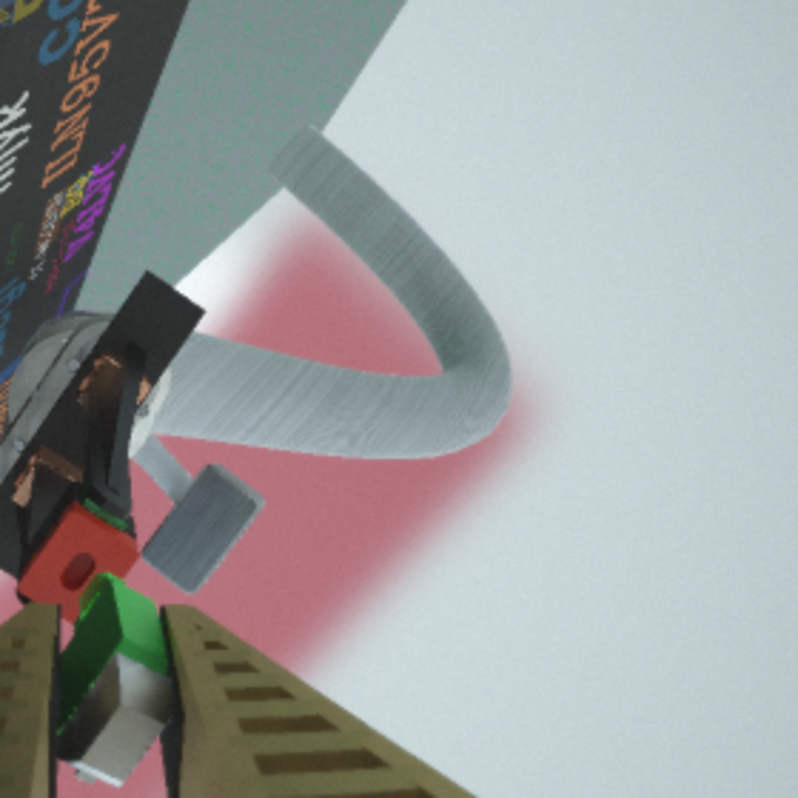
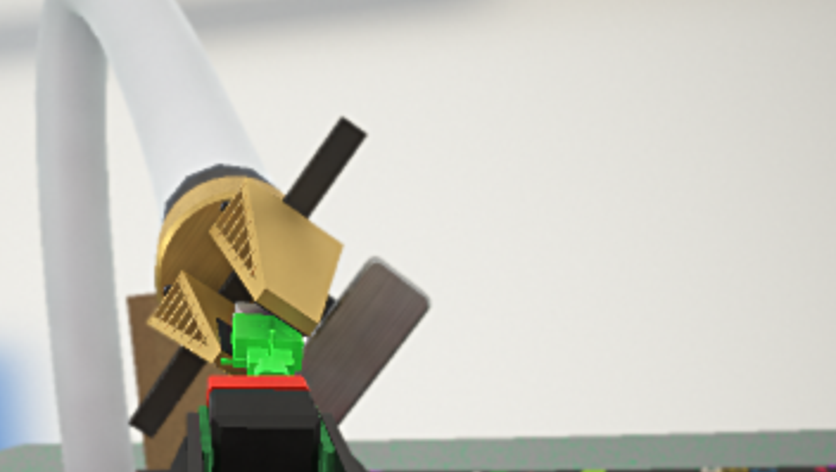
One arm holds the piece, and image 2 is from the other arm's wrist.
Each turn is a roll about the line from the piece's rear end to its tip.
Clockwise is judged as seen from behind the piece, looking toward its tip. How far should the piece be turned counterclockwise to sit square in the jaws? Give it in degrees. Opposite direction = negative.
30

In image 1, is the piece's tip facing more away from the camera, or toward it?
away
